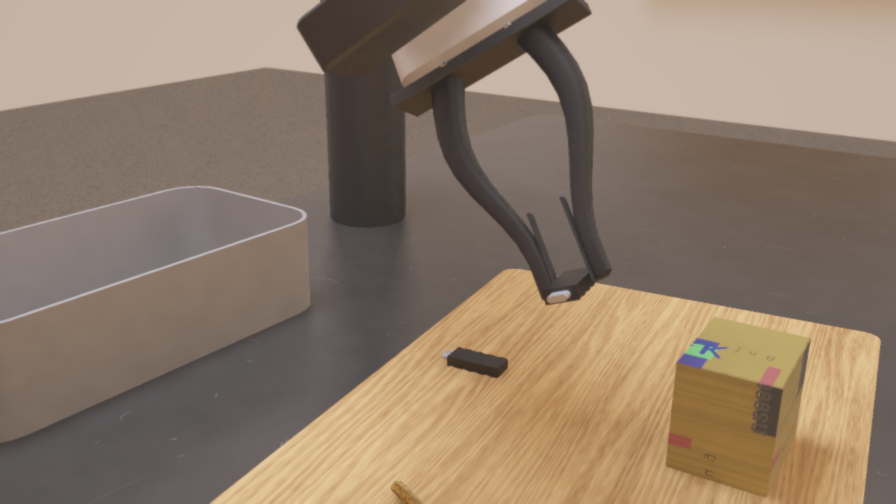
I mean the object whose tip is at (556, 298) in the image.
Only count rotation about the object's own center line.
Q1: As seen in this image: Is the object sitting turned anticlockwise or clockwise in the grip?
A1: clockwise

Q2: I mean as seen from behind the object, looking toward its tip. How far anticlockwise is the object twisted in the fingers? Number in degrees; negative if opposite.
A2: 14

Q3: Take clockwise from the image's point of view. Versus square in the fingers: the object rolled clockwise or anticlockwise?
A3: clockwise
